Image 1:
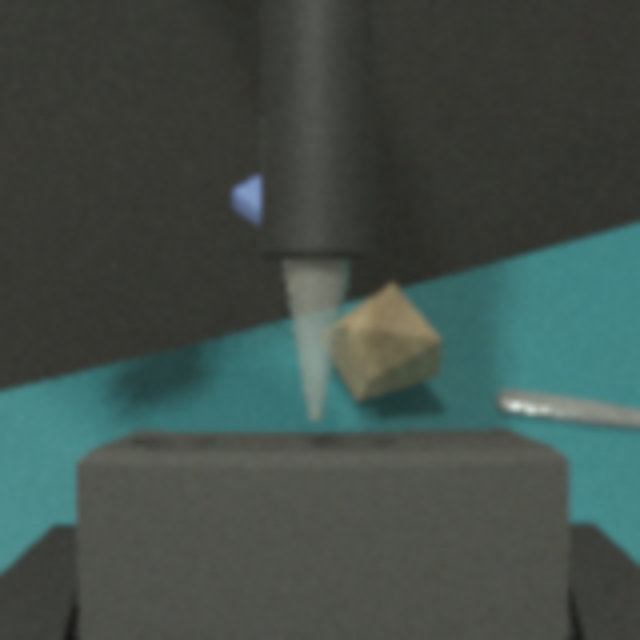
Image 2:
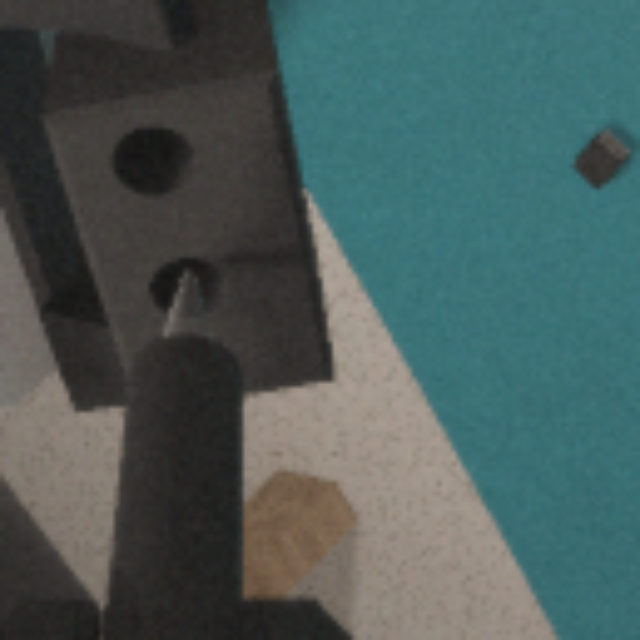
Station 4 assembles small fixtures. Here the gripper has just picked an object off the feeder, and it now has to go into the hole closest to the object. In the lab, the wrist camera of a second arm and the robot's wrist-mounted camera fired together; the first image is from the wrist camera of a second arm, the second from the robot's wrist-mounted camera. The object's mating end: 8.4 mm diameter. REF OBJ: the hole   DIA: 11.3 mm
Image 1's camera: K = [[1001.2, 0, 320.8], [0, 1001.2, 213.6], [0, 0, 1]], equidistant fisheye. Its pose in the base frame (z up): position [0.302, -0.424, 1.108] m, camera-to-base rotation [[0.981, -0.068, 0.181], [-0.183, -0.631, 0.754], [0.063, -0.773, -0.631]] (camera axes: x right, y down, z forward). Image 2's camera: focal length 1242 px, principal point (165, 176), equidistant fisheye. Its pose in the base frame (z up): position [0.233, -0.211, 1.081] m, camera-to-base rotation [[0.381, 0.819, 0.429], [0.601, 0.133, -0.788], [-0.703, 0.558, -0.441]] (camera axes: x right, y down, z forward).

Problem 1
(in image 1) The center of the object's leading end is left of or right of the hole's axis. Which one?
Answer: left
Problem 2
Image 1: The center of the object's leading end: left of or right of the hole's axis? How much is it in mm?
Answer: left, 4.8 mm
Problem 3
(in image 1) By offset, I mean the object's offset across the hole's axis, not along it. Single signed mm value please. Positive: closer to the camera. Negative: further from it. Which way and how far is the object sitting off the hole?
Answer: -1.3
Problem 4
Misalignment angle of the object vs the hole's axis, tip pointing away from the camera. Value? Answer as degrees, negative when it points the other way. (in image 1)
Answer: 2.4
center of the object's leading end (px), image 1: (315, 419)
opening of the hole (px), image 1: (353, 442)
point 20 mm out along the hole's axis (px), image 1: (352, 284)
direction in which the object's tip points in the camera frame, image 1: [-0.01, 1.00, -0.09]
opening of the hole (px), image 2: (187, 288)
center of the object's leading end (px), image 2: (190, 274)
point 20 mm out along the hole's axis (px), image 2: (188, 381)
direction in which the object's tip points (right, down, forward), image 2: [0.05, -0.56, 0.82]
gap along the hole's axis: 3.0 mm
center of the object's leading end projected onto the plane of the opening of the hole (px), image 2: (190, 261)
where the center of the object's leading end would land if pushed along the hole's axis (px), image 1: (315, 442)
